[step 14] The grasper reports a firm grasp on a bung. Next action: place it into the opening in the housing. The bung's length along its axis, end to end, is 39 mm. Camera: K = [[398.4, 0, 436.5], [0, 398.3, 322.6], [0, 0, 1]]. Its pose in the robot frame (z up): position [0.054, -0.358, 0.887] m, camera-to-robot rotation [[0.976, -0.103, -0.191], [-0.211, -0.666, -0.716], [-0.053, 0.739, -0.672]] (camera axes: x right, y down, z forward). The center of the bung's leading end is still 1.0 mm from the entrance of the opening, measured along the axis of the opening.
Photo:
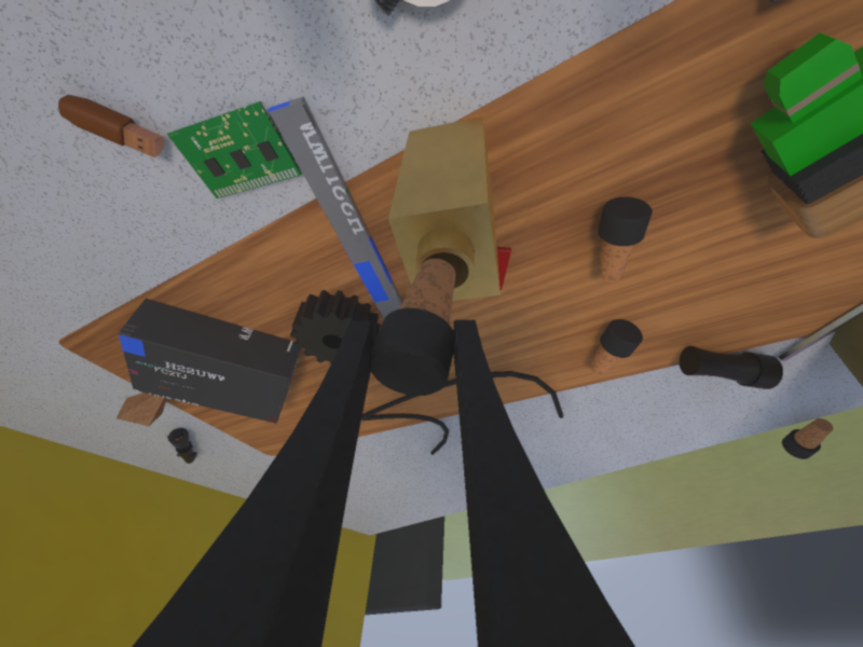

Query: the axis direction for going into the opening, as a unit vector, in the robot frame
[0.00, 0.00, -1.00]
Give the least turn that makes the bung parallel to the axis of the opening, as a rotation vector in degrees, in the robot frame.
[1, 8, 0]
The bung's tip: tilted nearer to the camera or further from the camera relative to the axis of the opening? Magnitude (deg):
1° nearer
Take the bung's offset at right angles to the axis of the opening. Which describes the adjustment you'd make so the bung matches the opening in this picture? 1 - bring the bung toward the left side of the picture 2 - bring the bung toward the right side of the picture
2
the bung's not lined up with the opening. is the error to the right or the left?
to the left
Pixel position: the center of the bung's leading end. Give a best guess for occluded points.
[437, 273]
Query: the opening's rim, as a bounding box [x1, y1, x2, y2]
[420, 252, 468, 289]
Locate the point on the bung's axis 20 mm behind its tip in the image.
[423, 319]
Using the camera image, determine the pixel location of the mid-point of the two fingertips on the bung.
[413, 335]
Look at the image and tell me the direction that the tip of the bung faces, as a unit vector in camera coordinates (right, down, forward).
[0.20, -0.73, 0.65]
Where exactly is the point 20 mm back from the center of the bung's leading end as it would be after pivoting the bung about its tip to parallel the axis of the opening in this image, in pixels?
[434, 320]
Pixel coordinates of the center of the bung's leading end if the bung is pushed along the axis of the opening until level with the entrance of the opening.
[438, 270]
